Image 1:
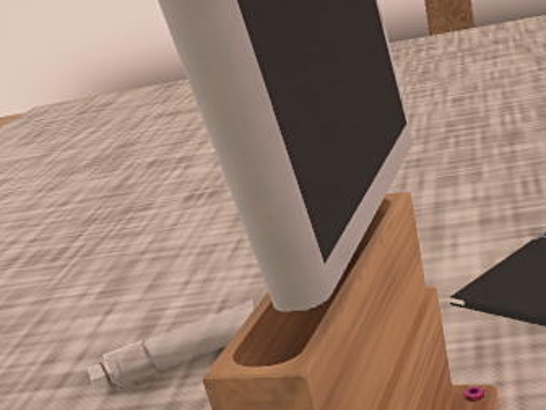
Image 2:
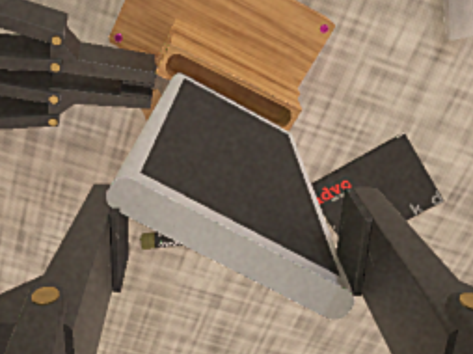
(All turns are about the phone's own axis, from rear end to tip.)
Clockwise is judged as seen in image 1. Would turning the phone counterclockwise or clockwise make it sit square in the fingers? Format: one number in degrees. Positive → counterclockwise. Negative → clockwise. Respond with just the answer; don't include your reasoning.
27
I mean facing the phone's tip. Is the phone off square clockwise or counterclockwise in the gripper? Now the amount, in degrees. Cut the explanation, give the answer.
27° counterclockwise
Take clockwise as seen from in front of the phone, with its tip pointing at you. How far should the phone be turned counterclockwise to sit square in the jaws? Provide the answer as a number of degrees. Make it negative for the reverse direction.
-27
